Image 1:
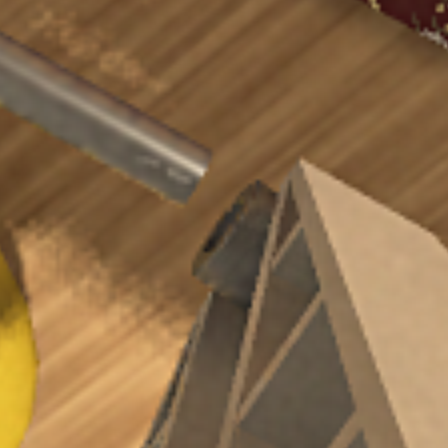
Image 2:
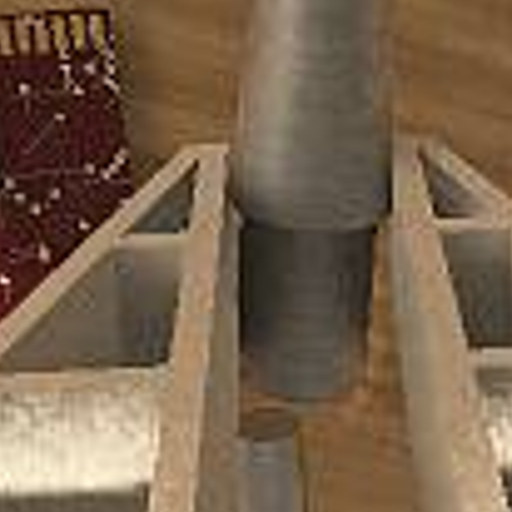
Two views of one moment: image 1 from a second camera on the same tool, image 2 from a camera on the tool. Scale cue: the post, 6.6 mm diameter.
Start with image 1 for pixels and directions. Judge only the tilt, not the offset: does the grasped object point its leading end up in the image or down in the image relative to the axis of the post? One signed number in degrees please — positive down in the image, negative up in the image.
-6

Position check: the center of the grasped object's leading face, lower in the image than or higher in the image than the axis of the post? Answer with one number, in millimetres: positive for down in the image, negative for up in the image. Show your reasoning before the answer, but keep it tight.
Leading end at [224, 225], post at [197, 178]
Gap along the axis ≈ 5.1 mm
Pushed straight on, it lands at [181, 202]
Its miss has a component of 28.0 px down in the image
Scale that way ≈ 9.79 px/mm
Offset = 28.0 / 9.79 = 2.9 mm
=> 2.9

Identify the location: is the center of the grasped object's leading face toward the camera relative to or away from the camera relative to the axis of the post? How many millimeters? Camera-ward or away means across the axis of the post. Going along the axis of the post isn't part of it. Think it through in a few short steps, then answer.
Image 1: leading end at [224, 225], post at [197, 178]
Image 2: leading end at [299, 371], post at [266, 424]
Let g be the gap along the axis, d the offset away from image 1's camera, and s the offset downward in image 1
s ≈ 2.9 mm
In image 1 it looks 4.9 mm out along the axis: 0.99 g - 0.11 d = 4.9
In image 2 it looks 4.6 mm out along the axis: 0.88 g + 0.43 d - 0.22 s = 4.6
Solving: g = 5.1 mm, d = 1.7 mm
=> away, 1.7 mm

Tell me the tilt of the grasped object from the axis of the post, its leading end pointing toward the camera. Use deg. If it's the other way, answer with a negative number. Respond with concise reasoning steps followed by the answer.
Leading end at [224, 225]
10 mm back along its center line: [299, 279]
If it were straight, that would be at [305, 271]
The difference has a component of 0.2 px away from the camera
At about 1.96 px/mm, that's 0.2 / 1.96 = 0.1 mm
Its tail end leans asin(0.1 / 10) = 1° that way, so its leading end points toward the camera
=> 1

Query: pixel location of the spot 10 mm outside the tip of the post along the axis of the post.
[280, 225]

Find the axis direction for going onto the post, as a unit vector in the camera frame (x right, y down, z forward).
[-0.85, -0.51, -0.16]

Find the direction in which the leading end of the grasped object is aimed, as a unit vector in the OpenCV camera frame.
[-0.79, -0.60, -0.15]

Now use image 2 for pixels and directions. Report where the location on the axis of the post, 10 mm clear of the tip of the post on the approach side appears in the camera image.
[260, 326]

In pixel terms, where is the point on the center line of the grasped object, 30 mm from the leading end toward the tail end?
[319, 55]

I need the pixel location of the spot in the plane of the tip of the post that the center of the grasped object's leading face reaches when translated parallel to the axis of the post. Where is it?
[302, 420]
